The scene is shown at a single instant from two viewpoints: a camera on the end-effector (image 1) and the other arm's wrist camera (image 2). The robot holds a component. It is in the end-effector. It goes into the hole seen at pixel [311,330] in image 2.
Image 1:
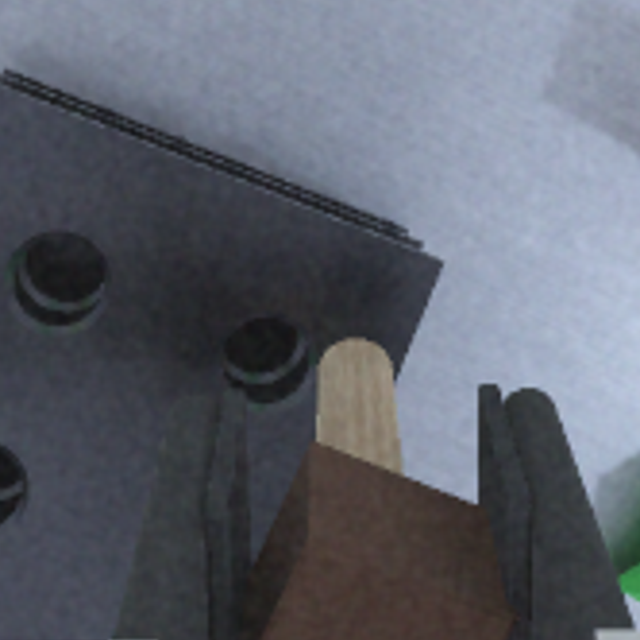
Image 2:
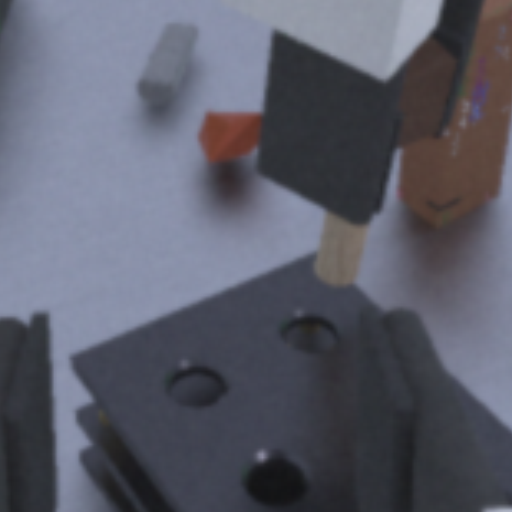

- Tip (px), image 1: x=355, y=374
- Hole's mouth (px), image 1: x=266, y=362
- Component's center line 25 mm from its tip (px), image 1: x=359, y=472
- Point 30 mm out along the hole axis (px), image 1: x=284, y=431
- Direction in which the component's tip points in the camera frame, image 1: [-0.02, -0.25, 0.97]
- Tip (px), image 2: x=336, y=268
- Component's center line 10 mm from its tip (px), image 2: x=343, y=236
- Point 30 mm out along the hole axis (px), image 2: x=317, y=211
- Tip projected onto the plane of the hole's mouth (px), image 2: x=334, y=301
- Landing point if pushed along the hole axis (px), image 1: x=346, y=356

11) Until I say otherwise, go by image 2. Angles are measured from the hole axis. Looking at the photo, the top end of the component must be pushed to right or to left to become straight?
left

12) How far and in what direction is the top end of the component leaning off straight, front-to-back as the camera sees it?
9° toward the camera

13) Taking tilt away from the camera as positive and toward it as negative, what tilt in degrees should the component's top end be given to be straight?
+9°

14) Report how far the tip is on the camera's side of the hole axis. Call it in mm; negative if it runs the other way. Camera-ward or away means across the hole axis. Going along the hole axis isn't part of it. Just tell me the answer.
-8.7

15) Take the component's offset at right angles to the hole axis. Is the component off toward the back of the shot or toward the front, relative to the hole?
Toward the back

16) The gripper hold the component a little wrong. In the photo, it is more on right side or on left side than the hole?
Right side

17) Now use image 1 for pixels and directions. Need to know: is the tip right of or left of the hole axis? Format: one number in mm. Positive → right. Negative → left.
+9.7
